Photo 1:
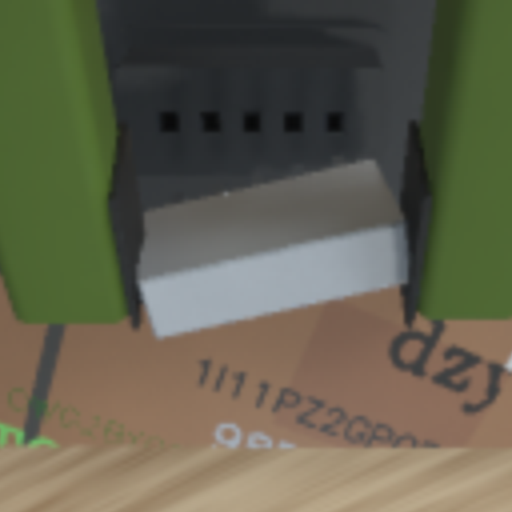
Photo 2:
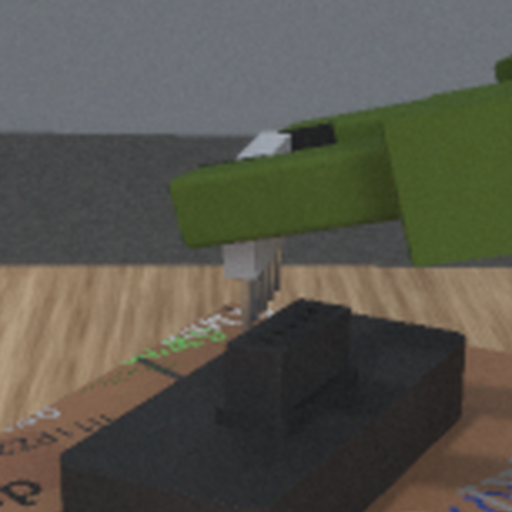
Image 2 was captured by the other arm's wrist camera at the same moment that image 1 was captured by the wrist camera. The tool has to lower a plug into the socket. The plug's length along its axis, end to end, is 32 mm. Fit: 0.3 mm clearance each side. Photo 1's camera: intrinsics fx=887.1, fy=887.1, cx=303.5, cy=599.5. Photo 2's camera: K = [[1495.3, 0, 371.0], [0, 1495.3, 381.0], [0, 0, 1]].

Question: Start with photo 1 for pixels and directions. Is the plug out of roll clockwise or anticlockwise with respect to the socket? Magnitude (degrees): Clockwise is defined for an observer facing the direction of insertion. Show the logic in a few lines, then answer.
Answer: Across its leading end, its midline runs from (173, 200) to (343, 160)
Matched to the socket, that would run from (169, 183) to (344, 178)
So it's rolled about 11° anticlockwise
Answer: Anticlockwise, 11°

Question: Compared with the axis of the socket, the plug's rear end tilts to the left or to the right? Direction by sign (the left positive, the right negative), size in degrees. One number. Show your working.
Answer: Leading end at (257, 180)
30 mm back along its center line: (275, 274)
If it were straight, that would be at (246, 273)
The difference has a component of 29.3 px to the right
At about 10.03 px/mm, that's 29.3 / 10.03 = 2.9 mm
Its rear end leans asin(2.9 / 30) = 6° that way, so its leading end points to the left
Answer: -6

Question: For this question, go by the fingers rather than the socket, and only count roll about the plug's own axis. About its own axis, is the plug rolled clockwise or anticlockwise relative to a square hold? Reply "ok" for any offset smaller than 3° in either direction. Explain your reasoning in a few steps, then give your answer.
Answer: Across its leading end, its midline runs from (173, 200) to (343, 160)
Square in the fingers, that would run from (169, 183) to (344, 178)
So it's rolled about 11° anticlockwise
Answer: Anticlockwise

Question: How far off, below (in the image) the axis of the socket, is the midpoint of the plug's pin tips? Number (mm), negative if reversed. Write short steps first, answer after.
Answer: Leading end at (257, 180), socket at (251, 123)
Gap along the axis ≈ 2.5 mm
Pushed straight in, it lands at (258, 174)
Its miss has a component of 51.2 px toward the bottom of the picture
Scale that way ≈ 8.7 px/mm
Offset = 51.2 / 8.7 = 5.9 mm
Answer: 5.9

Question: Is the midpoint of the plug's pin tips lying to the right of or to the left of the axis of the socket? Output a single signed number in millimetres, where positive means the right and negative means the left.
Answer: 0.7
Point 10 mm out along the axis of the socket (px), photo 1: (247, 146)
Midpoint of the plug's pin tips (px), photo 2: (262, 309)
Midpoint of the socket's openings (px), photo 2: (290, 324)
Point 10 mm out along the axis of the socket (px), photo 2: (291, 276)
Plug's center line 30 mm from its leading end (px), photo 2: (256, 163)
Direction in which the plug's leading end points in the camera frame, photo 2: [0.01, 0.90, 0.44]
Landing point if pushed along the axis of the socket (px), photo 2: (262, 320)

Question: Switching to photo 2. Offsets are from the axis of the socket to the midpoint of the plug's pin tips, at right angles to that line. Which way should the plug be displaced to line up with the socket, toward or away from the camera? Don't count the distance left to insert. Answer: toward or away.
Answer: toward

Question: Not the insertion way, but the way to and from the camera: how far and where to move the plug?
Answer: 2.0 mm closer to the camera
